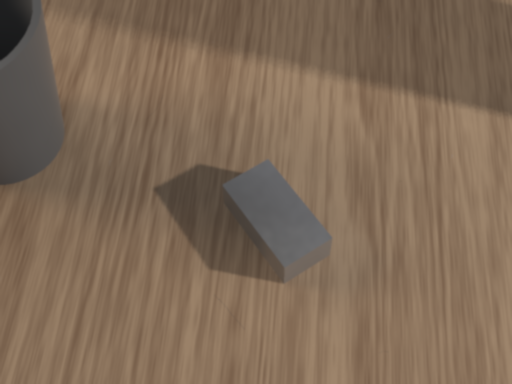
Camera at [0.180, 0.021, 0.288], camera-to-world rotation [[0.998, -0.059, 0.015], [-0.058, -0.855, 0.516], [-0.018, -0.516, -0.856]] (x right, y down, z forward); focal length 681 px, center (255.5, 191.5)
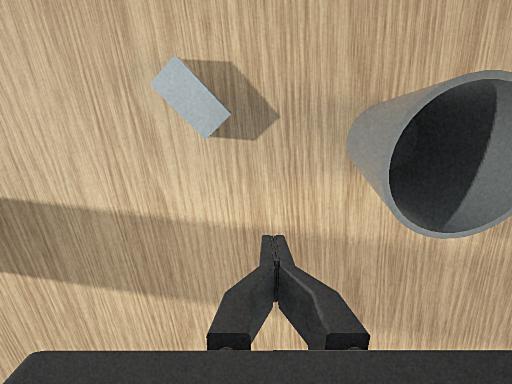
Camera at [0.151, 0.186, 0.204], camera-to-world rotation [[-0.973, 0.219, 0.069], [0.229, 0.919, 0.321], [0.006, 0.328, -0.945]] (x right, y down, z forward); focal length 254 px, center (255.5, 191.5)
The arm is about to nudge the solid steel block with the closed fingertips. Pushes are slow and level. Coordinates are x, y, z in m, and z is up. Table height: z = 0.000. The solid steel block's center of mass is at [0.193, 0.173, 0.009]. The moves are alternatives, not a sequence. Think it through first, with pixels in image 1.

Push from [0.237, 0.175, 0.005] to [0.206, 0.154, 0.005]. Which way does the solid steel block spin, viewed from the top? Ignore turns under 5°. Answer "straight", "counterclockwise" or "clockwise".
Center of mass: [275, 220]
Path: [367, 214] to [307, 258]
Looking along the push, its line passes 0.023 m left of the center of mass.
Pushing on the left turns it clockwise.
Answer: clockwise

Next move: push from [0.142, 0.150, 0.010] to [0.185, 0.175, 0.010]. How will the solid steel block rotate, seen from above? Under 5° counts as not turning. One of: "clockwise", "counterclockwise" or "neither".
Center of mass: [275, 220]
Path: [166, 269] to [258, 215]
Looking along the push, its line passes 0.006 m left of the center of mass.
Pushing on the left turns it clockwise.
Answer: clockwise
